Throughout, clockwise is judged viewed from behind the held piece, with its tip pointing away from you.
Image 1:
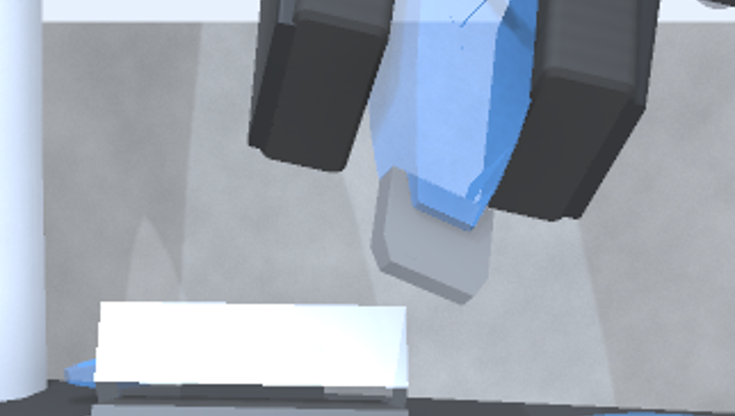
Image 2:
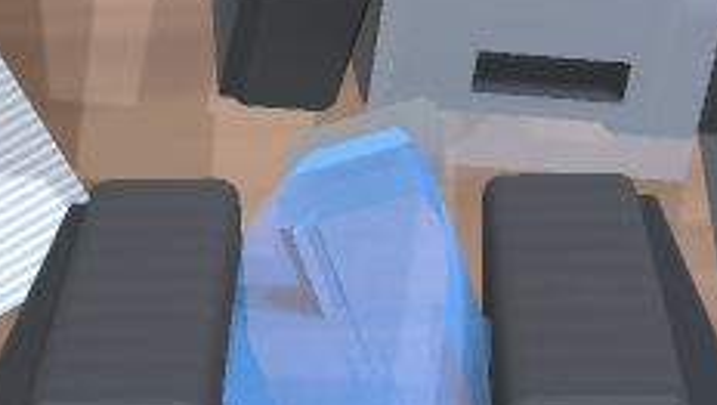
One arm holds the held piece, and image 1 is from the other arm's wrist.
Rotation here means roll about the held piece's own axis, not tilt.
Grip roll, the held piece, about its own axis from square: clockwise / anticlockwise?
Anticlockwise
